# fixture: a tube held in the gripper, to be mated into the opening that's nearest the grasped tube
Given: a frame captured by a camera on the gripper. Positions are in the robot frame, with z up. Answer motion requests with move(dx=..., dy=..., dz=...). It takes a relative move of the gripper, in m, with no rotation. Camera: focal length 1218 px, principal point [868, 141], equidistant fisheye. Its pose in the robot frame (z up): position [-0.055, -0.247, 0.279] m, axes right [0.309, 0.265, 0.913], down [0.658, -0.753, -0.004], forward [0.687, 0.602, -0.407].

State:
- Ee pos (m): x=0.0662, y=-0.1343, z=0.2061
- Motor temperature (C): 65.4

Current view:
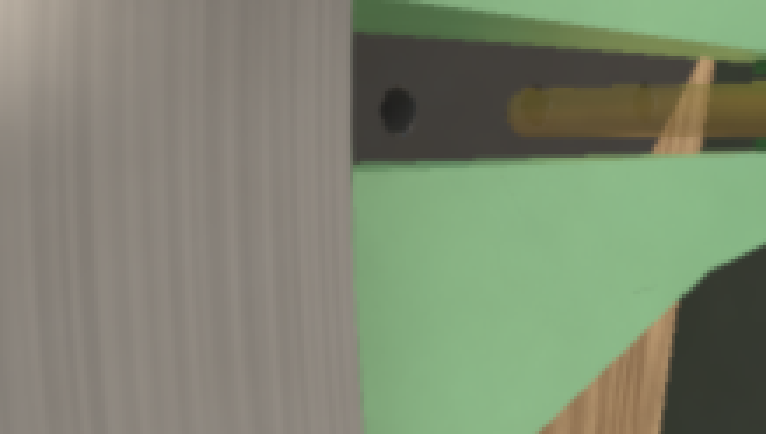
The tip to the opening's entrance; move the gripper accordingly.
move(dx=-0.0019, dy=-0.0004, dz=-0.0277)

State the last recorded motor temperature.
65.4 C
